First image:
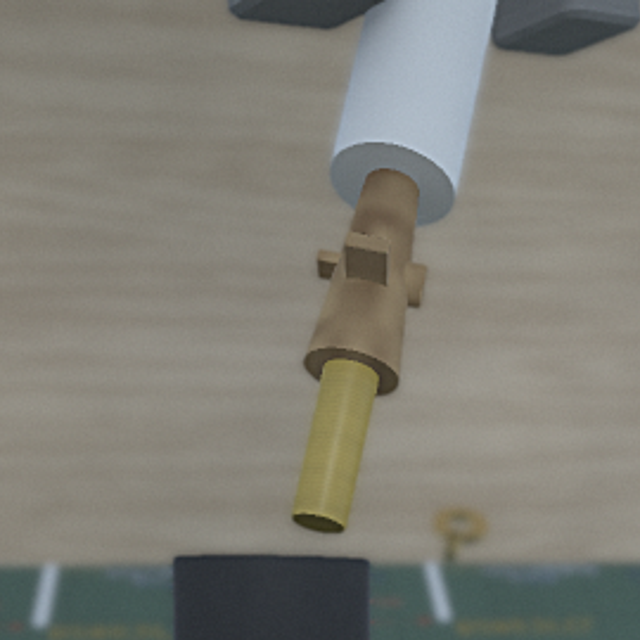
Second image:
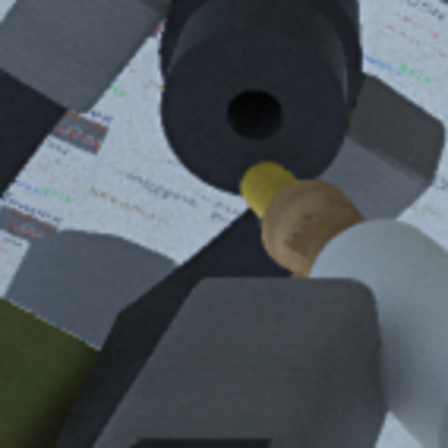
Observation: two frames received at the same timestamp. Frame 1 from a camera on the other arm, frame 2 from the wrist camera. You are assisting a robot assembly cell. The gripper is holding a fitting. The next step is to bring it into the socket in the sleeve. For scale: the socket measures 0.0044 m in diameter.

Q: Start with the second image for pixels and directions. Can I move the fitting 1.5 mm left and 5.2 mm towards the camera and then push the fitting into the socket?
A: Not yet. Swing the fitting's rear end 17 degrees left and 9 degrees away from the camera, pivoting on its tip. Then make that move, and guide it straight in.
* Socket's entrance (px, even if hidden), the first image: [272, 558]
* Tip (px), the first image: [318, 524]
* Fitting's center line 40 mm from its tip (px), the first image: [425, 36]
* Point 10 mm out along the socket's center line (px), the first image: [271, 420]
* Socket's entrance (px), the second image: [255, 115]
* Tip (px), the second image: [266, 186]
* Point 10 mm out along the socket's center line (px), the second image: [249, 158]
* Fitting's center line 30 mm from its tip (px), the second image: [394, 303]
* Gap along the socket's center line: 2.2 mm
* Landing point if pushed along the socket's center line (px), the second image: [267, 176]
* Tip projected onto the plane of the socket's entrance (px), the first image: [318, 556]

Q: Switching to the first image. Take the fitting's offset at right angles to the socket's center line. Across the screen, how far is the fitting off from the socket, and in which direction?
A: 3.3 mm to the right

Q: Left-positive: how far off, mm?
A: -3.3 mm
